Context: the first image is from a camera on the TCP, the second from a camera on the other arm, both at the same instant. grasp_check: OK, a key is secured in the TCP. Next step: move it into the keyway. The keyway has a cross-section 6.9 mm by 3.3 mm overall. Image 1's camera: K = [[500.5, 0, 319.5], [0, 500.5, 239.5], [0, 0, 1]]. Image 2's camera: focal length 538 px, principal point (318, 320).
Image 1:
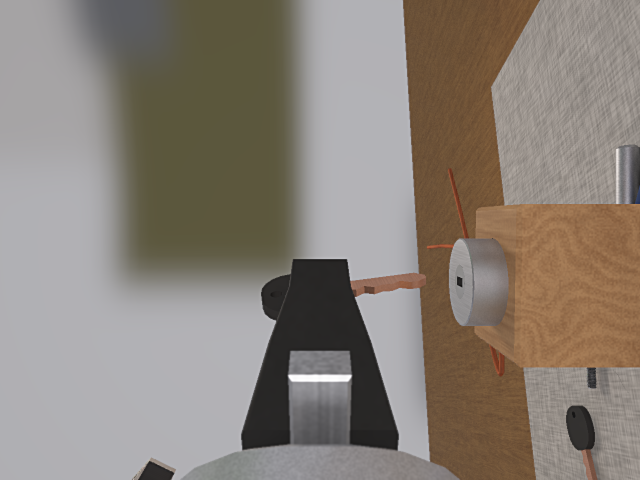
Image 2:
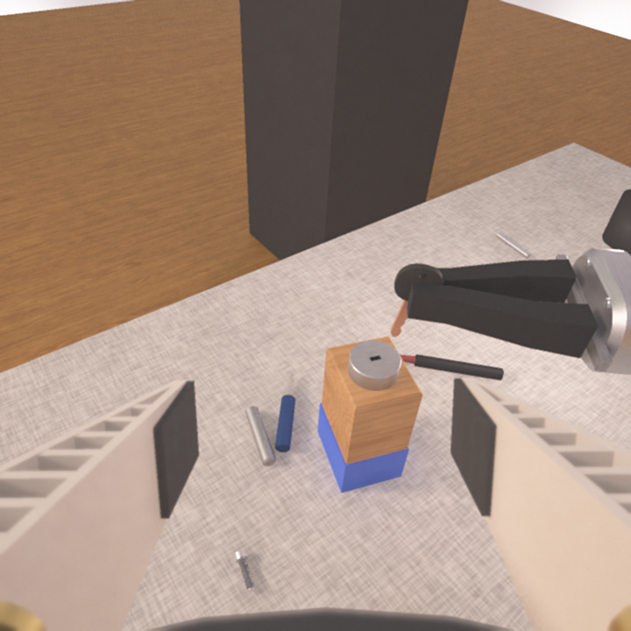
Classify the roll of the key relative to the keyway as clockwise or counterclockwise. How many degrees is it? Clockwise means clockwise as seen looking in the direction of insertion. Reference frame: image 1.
Clockwise, 22 deg

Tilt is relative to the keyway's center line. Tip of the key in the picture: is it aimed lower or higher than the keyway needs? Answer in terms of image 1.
higher

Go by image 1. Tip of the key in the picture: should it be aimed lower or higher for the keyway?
lower

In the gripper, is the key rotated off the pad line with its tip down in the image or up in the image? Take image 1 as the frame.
Up

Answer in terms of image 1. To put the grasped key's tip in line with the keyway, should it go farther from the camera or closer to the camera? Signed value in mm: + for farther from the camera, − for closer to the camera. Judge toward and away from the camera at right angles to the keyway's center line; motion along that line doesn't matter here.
+11.1

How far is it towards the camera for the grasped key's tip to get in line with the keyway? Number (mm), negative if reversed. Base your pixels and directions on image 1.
-11.1

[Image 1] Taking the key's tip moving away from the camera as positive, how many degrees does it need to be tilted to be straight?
-6°
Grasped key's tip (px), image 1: (425, 279)
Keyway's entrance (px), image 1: (459, 281)
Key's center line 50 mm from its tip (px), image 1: (278, 298)
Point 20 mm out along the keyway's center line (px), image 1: (404, 281)
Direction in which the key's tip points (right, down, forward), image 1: [0.99, -0.12, 0.12]
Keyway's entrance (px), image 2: (375, 358)
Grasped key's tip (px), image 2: (394, 335)
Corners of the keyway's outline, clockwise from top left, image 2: (369, 357), (379, 355), (381, 359), (371, 361)
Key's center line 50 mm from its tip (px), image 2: (422, 274)
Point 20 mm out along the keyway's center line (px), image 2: (379, 334)
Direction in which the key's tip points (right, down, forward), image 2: [-0.20, 0.66, 0.72]
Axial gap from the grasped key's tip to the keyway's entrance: 14.9 mm
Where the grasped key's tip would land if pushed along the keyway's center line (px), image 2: (390, 352)
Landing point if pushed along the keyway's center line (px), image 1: (468, 279)

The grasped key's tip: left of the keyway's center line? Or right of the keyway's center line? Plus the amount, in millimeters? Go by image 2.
Right, 8.2 mm

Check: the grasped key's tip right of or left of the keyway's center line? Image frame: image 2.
Right
